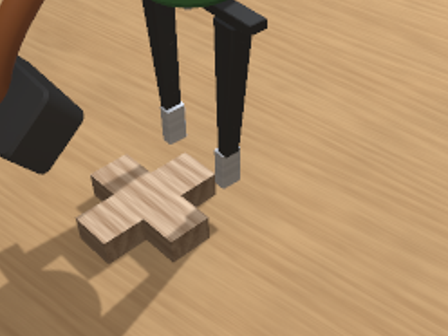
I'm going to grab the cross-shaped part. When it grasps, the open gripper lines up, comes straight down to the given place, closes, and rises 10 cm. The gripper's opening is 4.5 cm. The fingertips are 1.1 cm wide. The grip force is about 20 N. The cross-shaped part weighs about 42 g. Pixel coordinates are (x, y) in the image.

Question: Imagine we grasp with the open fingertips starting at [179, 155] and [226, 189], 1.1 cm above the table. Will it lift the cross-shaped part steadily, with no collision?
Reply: Yes
